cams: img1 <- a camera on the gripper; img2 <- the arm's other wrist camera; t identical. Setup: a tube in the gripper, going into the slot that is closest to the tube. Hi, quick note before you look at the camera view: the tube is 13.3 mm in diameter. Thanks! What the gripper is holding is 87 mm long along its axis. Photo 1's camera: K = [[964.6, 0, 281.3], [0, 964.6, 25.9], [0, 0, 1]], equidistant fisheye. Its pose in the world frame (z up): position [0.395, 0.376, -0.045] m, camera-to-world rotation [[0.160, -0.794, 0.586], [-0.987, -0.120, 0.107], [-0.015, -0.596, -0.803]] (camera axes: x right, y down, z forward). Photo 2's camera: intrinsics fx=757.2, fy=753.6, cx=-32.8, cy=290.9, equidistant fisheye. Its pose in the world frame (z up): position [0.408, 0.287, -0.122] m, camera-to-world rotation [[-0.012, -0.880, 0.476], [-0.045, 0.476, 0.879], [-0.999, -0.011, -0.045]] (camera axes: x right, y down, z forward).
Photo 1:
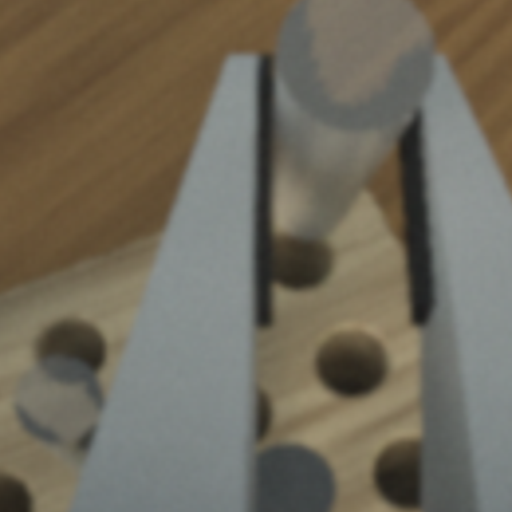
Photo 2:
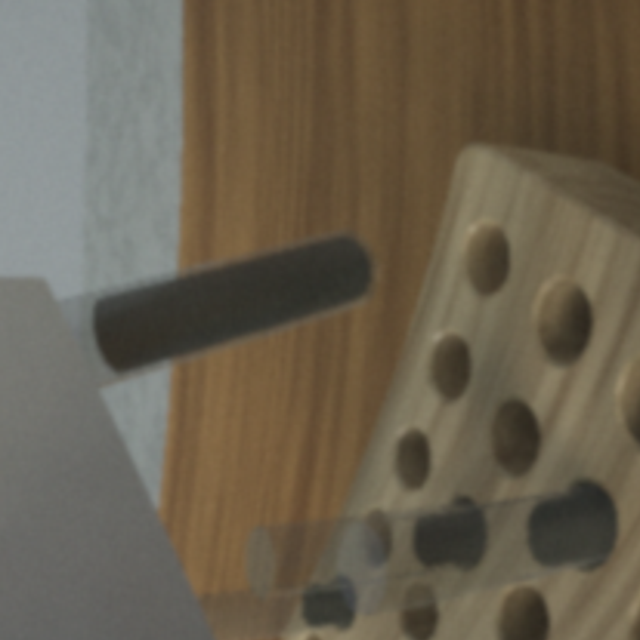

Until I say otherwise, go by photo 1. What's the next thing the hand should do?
Tilt the tube's back end 2 degrees left and 18 degrees to the far side, pivoting on its tip. Move the tube 2.1 mm left and 4.5 mm to the far side. Then slide it straight in.
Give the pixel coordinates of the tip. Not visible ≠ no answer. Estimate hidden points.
(310, 201)
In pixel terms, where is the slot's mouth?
(298, 256)
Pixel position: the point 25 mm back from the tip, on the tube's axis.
(317, 177)
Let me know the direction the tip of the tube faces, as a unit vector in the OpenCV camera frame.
[-0.02, 0.32, 0.95]
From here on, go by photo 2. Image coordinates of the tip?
(353, 266)
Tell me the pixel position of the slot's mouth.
(484, 259)
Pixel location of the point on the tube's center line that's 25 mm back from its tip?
(243, 298)
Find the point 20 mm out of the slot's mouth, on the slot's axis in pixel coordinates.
(407, 256)
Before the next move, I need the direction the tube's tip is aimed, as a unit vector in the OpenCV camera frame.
[0.94, -0.22, 0.26]
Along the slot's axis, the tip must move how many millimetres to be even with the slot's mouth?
34.9 mm
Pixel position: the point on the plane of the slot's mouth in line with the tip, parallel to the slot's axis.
(498, 270)
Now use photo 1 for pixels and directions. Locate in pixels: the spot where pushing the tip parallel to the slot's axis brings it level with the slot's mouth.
(308, 277)
